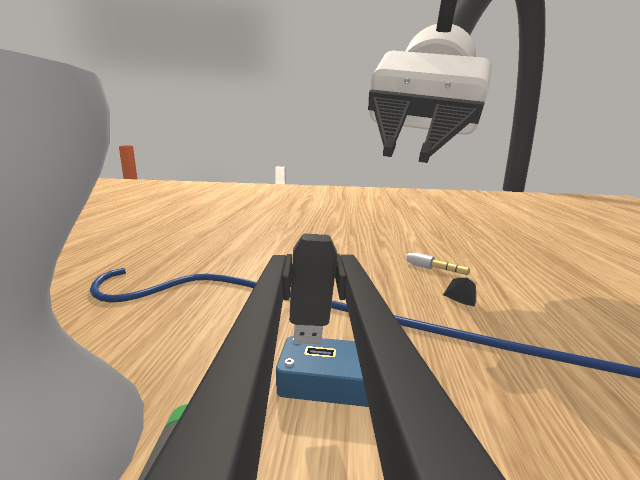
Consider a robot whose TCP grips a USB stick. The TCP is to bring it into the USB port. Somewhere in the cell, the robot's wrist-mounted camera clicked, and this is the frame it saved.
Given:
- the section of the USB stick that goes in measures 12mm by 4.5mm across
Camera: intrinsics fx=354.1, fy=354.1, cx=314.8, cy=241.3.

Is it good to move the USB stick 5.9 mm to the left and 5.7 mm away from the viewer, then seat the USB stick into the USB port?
Not yet. That move goes the wrong way. Tilt the USB stick's back end 4° to the left and 10° away from the viewer, pivoting on its lower end. Roll it 9° clockwise, as seen from its back end. Move the USB stick 5.9 mm to the right and 5.7 mm away from the viewer. Then guide it straight in.
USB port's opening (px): (320, 351)
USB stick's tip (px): (307, 340)
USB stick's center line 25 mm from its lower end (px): (311, 293)
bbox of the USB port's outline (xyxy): [306, 347, 334, 356]
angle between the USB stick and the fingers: 78°
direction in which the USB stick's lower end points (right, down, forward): [-0.08, 0.89, 0.45]
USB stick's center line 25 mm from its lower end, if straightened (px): (307, 288)
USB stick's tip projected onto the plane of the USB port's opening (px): (307, 359)
